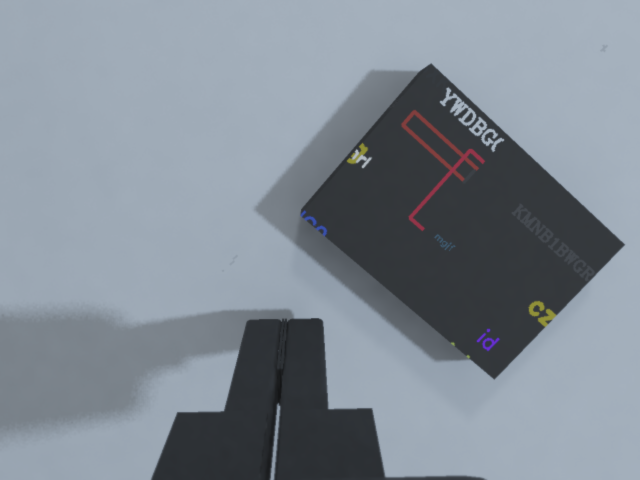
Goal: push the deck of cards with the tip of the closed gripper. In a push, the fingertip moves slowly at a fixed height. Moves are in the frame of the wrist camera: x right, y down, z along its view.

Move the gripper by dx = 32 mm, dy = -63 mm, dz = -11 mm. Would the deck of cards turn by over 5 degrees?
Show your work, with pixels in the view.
The push goes from [285, 334] to [377, 152].
In the view, it goes mostly up.
The center of mass is at [457, 226].
The push's line passes left of the center of mass.
Pushing up, left of the center of mass, turns it clockwise.
Answer: Yes.
